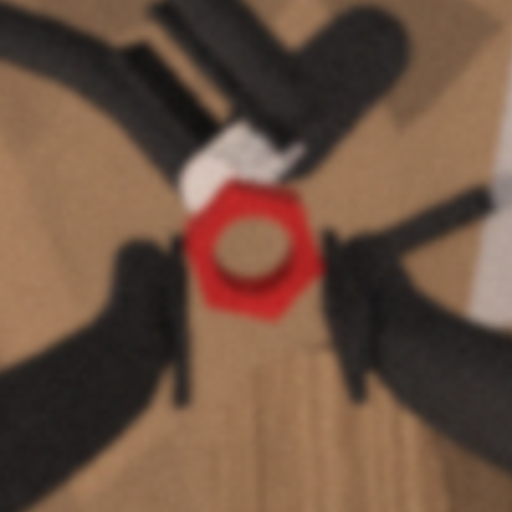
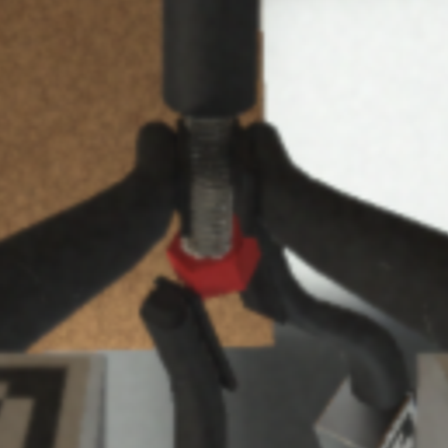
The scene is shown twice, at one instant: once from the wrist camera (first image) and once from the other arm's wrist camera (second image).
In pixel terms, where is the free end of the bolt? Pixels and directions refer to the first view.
[213, 190]

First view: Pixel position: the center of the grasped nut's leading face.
[250, 238]

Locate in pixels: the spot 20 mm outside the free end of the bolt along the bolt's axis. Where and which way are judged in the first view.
[143, 254]

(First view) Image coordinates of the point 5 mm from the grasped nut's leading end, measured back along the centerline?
[253, 251]

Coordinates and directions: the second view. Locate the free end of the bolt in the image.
[206, 245]

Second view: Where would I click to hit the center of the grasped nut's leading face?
[207, 237]

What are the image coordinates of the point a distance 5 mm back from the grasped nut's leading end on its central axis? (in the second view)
[215, 259]

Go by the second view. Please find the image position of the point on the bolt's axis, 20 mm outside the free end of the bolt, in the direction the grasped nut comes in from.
[205, 354]

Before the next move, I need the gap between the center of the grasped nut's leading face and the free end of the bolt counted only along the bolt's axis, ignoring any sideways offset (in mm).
2.5

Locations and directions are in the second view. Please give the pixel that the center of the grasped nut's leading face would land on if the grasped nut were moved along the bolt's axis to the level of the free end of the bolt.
[207, 224]

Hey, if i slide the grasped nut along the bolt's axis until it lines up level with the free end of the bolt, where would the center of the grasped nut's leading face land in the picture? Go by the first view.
[257, 230]

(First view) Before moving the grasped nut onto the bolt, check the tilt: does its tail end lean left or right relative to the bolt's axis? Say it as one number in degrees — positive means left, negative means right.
-21

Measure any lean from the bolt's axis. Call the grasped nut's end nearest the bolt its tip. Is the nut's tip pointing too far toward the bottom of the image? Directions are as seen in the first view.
Yes

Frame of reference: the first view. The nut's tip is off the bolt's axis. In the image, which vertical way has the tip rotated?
Down

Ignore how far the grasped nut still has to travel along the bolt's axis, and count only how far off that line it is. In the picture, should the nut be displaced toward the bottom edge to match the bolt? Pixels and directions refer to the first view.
No

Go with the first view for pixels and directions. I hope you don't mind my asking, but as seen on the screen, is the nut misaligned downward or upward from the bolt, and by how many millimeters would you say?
Downward, 4.0 mm

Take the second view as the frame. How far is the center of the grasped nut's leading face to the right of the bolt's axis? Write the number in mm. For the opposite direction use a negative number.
0.0

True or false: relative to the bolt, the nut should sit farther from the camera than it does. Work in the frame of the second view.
False
